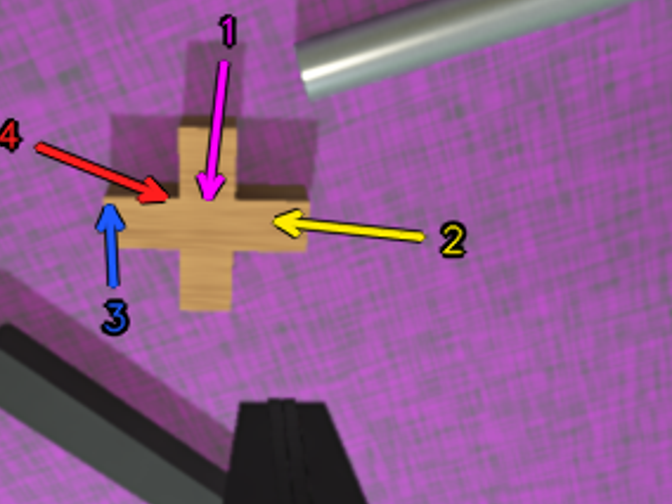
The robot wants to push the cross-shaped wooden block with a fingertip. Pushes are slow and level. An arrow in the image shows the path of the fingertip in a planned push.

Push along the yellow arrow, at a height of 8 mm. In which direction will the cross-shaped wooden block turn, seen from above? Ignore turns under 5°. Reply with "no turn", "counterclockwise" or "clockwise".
no turn
